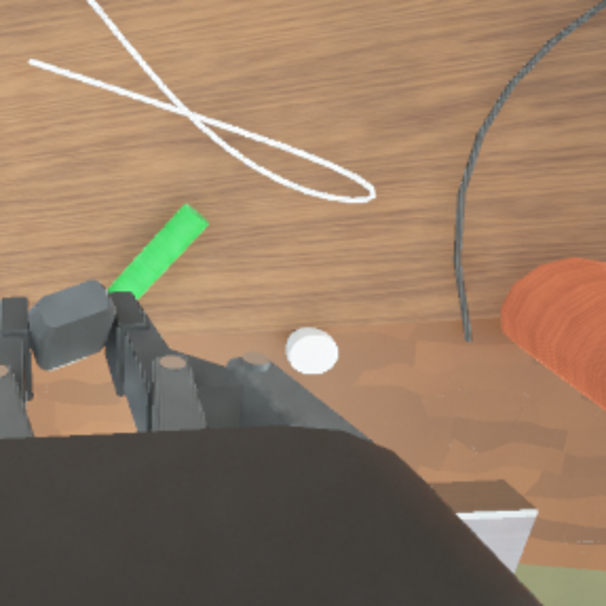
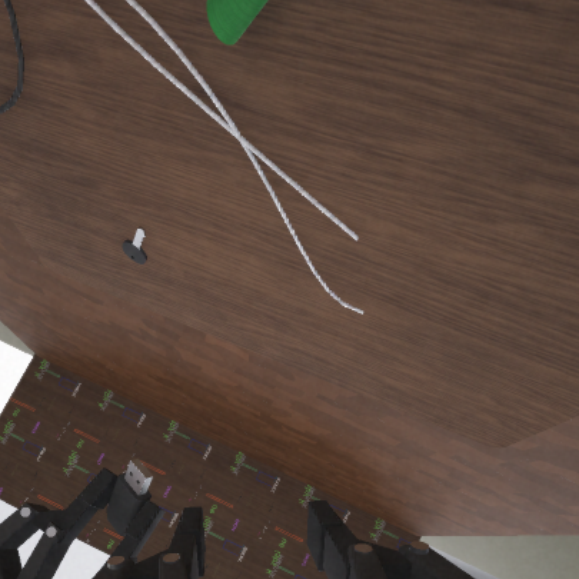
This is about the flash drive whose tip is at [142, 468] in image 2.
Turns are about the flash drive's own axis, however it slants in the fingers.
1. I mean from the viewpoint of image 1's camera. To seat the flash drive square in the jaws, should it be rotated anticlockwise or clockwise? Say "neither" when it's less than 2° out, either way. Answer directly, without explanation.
clockwise

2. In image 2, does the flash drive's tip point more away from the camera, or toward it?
toward

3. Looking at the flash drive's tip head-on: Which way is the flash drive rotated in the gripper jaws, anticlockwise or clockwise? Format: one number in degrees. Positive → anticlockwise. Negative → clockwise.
-17

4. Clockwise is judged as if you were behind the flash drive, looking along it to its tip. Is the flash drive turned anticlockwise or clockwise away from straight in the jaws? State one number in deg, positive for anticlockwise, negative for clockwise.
17

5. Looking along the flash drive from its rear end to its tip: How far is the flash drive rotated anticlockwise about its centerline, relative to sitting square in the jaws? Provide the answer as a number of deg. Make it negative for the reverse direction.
17
